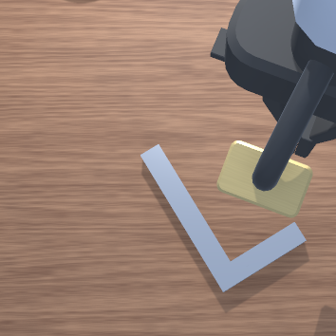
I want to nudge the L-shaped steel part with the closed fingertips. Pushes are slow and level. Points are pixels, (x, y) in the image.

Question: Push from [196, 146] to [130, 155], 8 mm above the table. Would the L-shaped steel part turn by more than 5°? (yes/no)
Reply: yes
